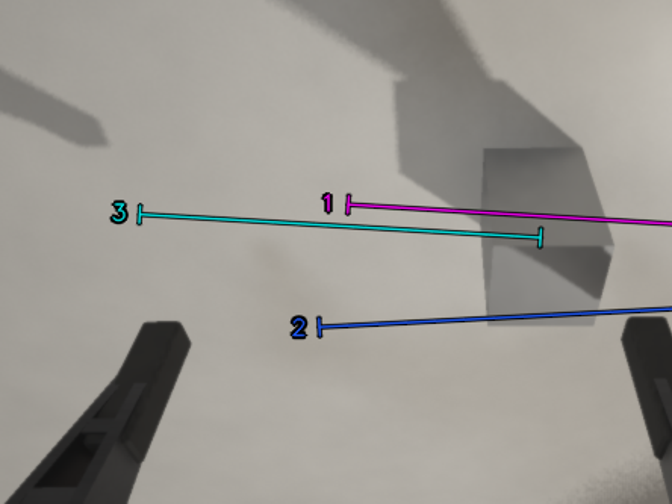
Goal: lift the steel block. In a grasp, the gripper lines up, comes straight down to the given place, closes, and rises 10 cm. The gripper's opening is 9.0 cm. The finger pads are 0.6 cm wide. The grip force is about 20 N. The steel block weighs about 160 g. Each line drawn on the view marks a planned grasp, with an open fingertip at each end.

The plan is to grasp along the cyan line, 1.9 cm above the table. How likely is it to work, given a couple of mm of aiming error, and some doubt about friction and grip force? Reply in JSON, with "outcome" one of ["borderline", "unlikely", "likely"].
{"outcome": "unlikely"}
